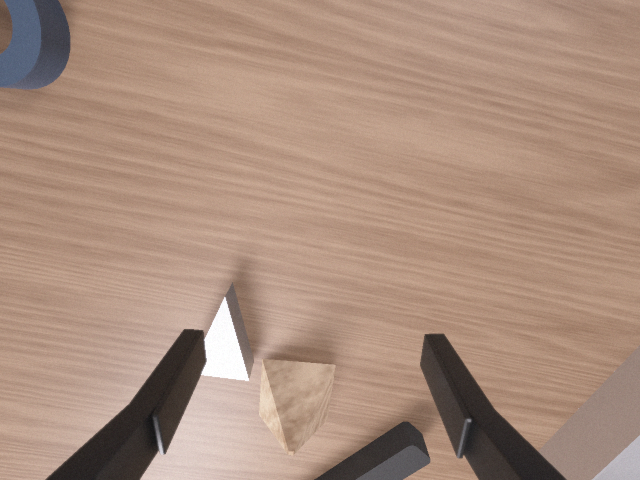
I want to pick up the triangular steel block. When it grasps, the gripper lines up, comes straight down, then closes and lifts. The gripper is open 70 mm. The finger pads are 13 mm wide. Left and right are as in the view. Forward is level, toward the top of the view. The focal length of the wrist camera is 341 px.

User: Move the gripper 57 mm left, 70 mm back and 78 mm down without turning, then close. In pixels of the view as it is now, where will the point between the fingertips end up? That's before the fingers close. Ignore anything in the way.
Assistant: (222, 359)

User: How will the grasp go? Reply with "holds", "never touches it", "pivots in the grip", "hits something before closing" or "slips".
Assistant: never touches it

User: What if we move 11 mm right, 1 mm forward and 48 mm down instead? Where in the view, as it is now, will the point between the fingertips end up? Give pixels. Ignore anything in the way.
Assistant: (340, 277)
